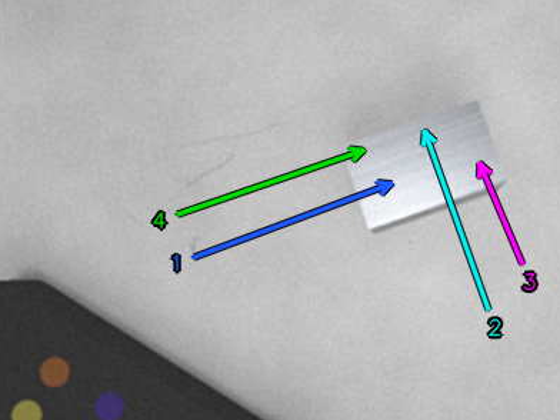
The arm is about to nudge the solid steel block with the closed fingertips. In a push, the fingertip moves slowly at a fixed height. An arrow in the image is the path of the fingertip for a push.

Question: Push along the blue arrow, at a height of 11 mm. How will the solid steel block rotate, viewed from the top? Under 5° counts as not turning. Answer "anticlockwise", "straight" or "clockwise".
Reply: straight
